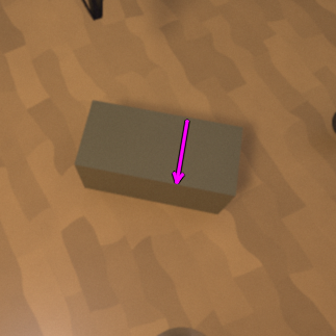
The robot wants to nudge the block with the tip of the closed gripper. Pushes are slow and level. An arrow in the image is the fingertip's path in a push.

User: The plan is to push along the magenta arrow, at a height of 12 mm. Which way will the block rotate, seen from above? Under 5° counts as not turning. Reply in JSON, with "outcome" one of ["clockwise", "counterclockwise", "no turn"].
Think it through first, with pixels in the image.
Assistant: The push goes from (187, 121) to (176, 182).
In the image, it goes mostly down.
The center of mass is at (158, 159). Projected to the push's height, it's at (156, 167).
The push's line passes right of the center of mass.
Pushing down, right of the center of mass, turns it clockwise.
Answer: {"outcome": "clockwise"}
